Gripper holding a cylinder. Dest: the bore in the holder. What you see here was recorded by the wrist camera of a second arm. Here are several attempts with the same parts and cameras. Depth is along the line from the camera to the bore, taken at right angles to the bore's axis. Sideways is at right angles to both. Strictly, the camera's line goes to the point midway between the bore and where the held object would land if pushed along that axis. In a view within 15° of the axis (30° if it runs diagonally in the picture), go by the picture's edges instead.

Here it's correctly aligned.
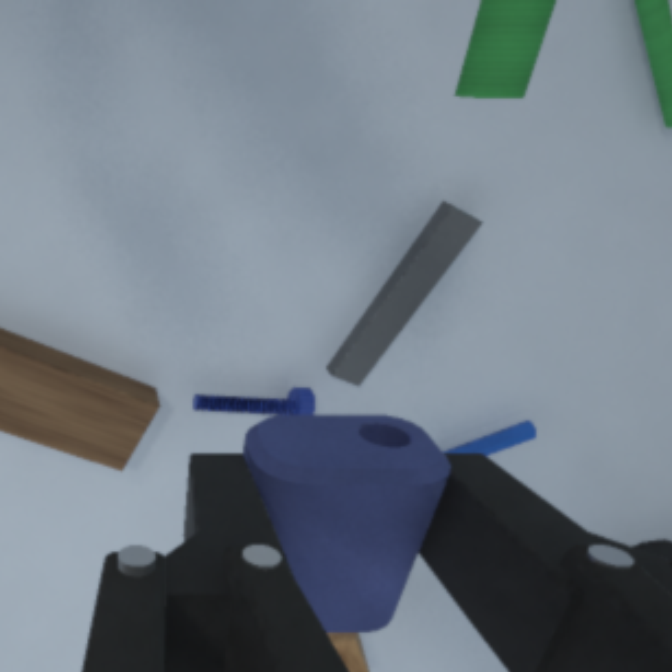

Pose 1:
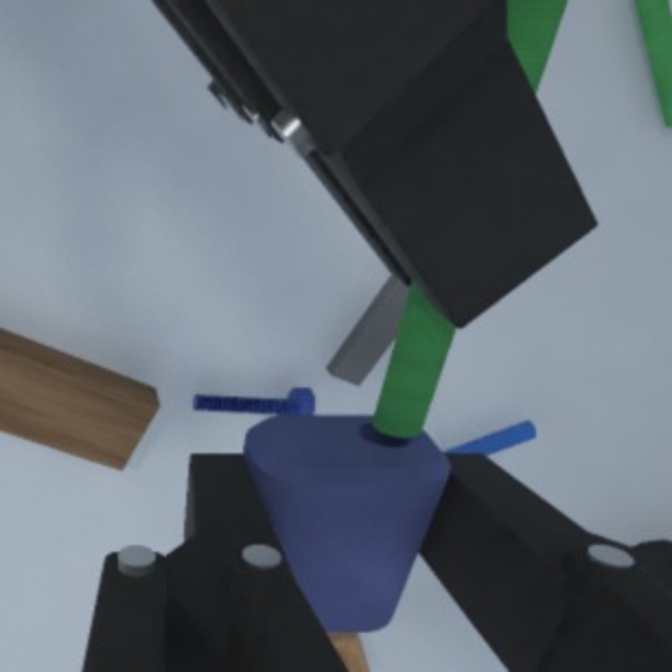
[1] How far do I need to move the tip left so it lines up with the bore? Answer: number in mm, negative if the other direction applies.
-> +1.3
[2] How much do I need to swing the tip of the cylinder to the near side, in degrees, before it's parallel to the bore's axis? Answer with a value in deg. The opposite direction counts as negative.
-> 0
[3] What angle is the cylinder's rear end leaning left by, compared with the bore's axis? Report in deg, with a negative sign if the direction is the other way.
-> 0
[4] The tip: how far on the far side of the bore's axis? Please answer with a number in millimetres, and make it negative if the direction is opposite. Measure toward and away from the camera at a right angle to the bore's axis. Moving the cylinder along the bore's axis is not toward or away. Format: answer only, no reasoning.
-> -0.1
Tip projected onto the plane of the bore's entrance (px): (393,436)
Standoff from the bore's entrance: 1.9 mm

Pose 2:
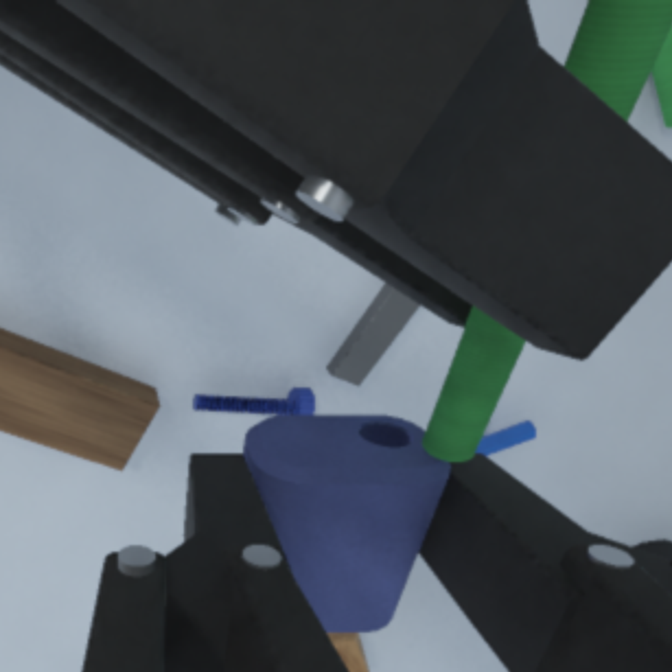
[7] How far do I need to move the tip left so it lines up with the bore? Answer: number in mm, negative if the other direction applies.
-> +9.4
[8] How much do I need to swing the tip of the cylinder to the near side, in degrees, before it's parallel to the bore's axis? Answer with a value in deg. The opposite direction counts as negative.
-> +9
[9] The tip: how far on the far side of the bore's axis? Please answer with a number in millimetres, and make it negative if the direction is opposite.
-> -2.4
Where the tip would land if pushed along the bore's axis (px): (444,455)
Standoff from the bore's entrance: 1.6 mm

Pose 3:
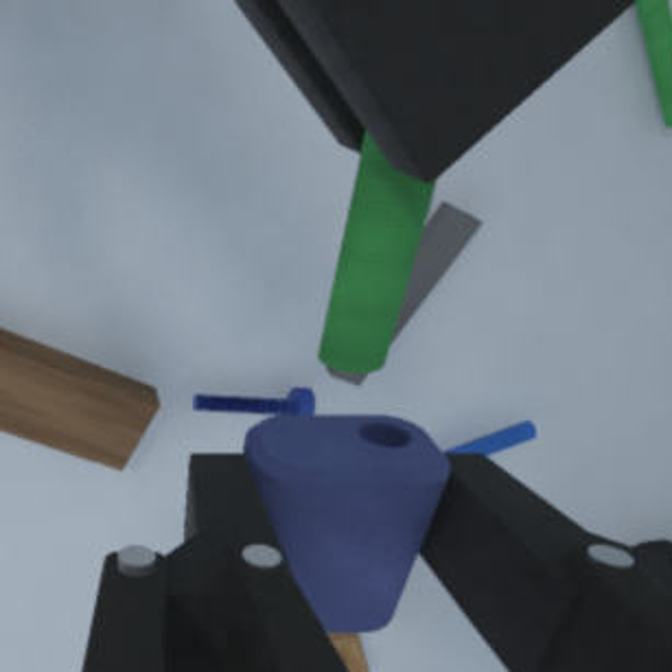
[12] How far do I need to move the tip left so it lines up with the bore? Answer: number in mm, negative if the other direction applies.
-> -7.0
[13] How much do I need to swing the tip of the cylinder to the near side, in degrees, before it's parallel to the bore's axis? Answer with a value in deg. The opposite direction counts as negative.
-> 0
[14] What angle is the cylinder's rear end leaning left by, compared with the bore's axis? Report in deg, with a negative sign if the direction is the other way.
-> 0
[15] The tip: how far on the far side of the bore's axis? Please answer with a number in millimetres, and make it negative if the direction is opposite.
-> -26.2
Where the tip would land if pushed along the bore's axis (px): (314,507)
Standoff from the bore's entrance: 21.8 mm

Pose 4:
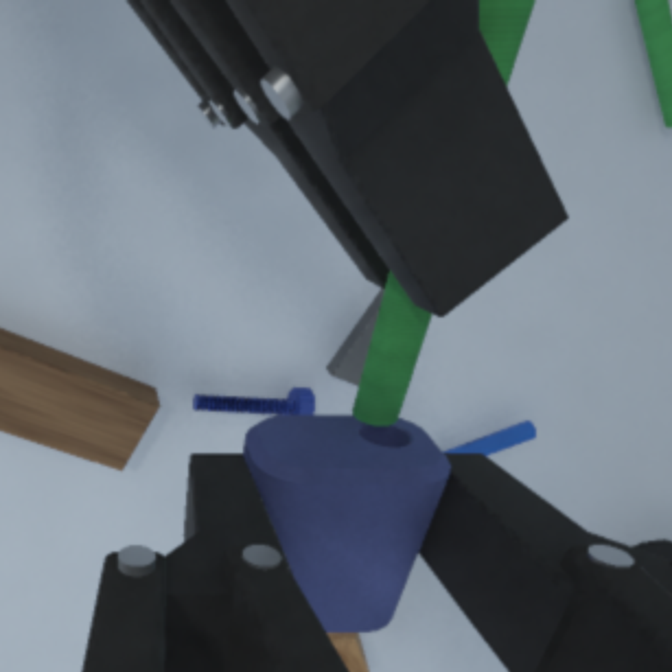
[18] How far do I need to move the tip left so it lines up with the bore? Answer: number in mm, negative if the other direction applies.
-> -2.5
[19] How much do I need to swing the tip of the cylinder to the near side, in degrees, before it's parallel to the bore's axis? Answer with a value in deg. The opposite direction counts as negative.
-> +2
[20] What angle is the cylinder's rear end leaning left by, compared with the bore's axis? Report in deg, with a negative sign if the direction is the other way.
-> -1
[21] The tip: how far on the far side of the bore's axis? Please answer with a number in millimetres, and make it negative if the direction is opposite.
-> +5.8
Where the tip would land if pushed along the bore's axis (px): (374,416)
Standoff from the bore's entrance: 0.3 mm

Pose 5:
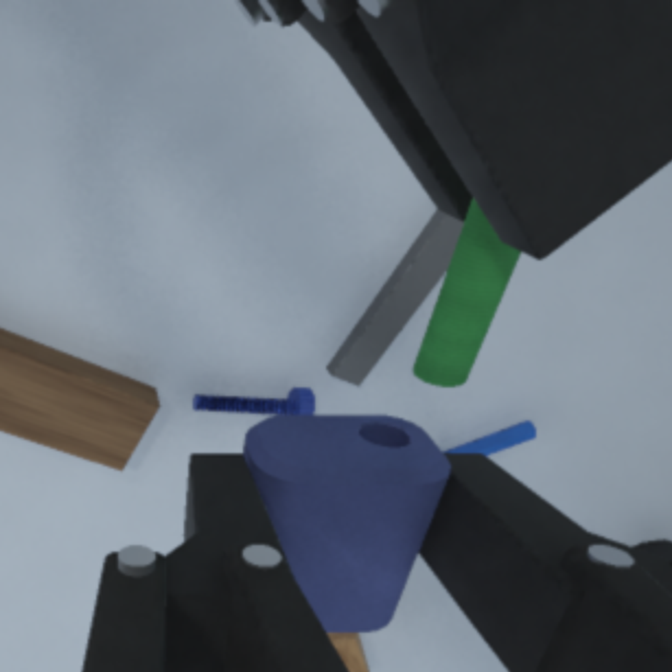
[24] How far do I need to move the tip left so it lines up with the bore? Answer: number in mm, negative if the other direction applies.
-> +4.8
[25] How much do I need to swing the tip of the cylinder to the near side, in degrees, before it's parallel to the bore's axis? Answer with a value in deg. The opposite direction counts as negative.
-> +6
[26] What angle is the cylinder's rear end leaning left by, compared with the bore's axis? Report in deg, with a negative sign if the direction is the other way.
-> -2
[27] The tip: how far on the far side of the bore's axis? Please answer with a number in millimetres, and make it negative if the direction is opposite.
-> -1.5
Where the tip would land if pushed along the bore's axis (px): (415,445)
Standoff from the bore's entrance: 12.3 mm

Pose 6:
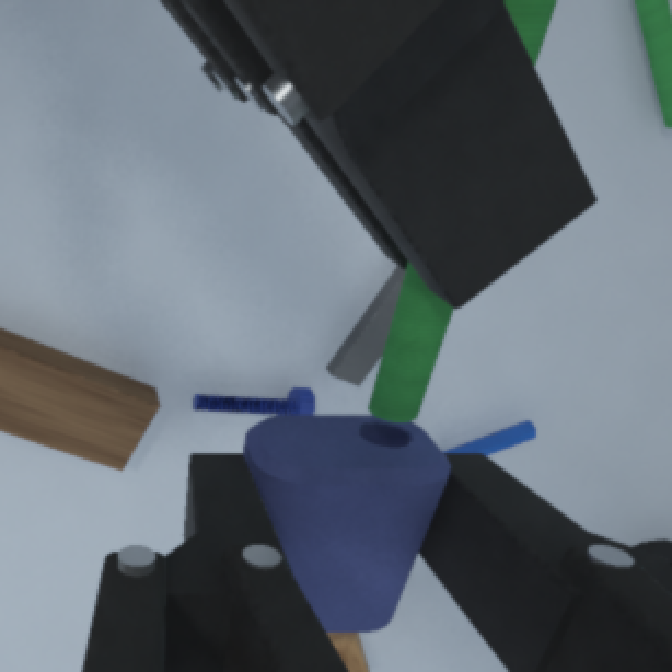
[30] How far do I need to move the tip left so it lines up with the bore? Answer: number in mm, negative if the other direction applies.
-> +0.1
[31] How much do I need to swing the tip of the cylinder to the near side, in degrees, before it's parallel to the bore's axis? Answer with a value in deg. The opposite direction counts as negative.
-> 0
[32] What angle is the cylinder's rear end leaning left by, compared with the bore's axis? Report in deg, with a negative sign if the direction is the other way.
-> 0
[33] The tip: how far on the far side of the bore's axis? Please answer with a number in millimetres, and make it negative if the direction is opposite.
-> -0.1
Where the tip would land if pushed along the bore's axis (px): (385,434)
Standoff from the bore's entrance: 4.3 mm
